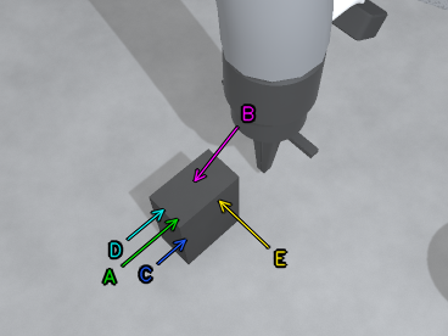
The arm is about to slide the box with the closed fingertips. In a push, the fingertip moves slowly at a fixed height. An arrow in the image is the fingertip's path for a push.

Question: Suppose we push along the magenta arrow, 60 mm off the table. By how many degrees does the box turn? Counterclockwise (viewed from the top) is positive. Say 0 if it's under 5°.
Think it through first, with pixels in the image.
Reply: The push goes from (237, 127) to (195, 180).
In the image, it goes mostly down.
The center of mass is at (198, 209). Projected to the push's height, it's at (196, 199).
The push's line passes left of the center of mass.
Pushing down, left of the center of mass, turns it counterclockwise.
Answer: 9
